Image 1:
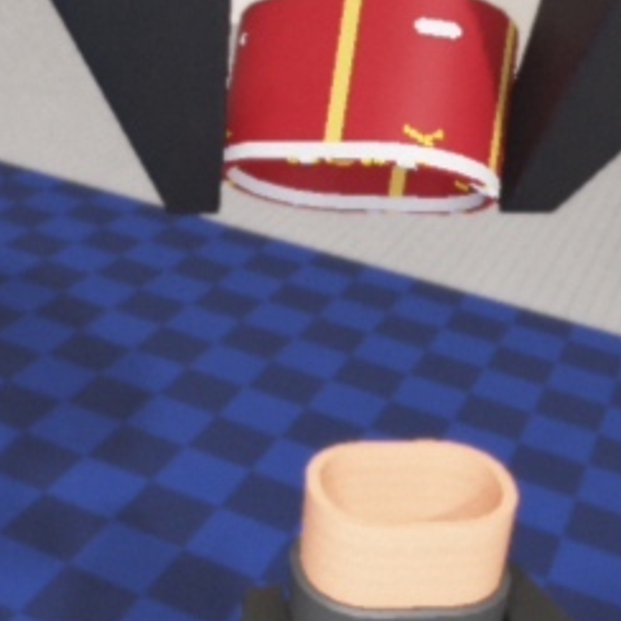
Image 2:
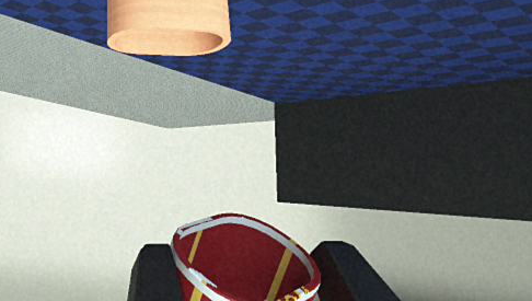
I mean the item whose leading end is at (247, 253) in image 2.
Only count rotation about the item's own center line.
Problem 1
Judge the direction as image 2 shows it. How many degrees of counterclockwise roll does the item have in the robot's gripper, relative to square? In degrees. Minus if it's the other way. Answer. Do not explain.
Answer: +29

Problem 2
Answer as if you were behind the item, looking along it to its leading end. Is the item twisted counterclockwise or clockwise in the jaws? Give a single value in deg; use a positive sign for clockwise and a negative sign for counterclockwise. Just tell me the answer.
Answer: +29
